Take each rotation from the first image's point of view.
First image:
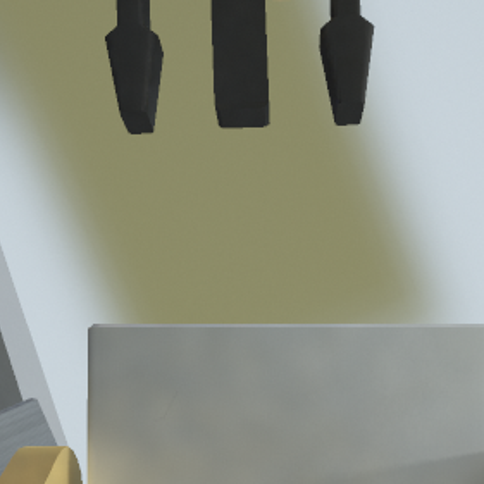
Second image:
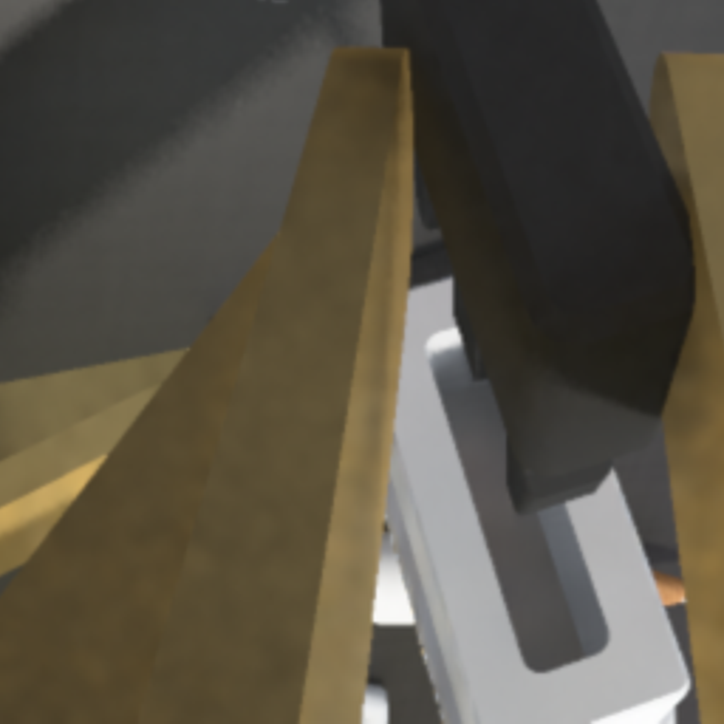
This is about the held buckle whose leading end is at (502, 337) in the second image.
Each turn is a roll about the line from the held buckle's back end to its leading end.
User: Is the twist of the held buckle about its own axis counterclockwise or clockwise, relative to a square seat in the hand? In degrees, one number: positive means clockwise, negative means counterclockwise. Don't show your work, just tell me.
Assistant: +19
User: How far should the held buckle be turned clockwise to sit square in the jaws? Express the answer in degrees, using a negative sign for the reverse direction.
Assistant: -19
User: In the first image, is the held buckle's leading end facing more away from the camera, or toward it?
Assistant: Toward
